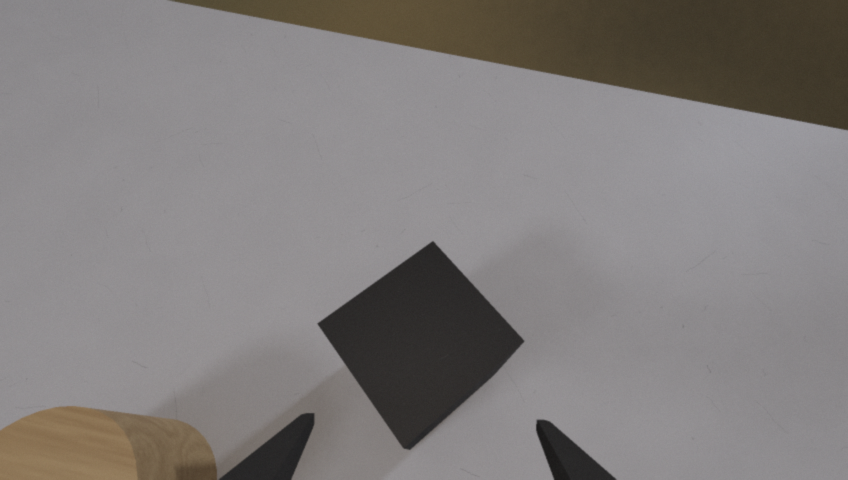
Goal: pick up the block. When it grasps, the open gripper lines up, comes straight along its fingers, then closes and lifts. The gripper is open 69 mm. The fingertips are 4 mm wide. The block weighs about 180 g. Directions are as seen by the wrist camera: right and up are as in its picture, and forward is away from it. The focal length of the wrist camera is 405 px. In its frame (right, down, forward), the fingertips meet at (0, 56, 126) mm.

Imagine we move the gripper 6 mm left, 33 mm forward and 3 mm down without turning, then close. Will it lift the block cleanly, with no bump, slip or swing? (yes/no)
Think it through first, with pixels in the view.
Open fingertips: (320, 388) and (496, 393)
Their height above the table: 49 mm
Way in: clear.
The fingers overlap it by 28 mm from their tips.
They meet a corner or a slope.
That's too steep for friction to hold.
Answer: no
